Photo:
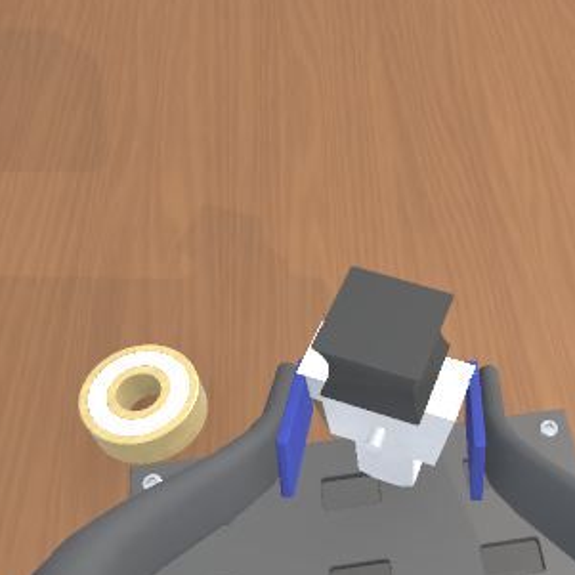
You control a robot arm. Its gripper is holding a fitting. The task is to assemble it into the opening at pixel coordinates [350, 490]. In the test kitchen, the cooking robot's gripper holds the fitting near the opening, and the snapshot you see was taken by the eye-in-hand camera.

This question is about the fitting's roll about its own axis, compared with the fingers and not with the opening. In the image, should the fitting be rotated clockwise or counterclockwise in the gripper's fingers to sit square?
counterclockwise
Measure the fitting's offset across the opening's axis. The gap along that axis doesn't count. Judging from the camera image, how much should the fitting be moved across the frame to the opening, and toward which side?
9.9 mm toward the left
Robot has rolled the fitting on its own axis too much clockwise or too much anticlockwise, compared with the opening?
clockwise
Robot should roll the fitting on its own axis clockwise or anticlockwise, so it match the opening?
anticlockwise
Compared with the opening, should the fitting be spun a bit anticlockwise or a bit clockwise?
anticlockwise
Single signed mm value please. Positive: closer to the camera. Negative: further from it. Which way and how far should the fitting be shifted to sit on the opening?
1.4
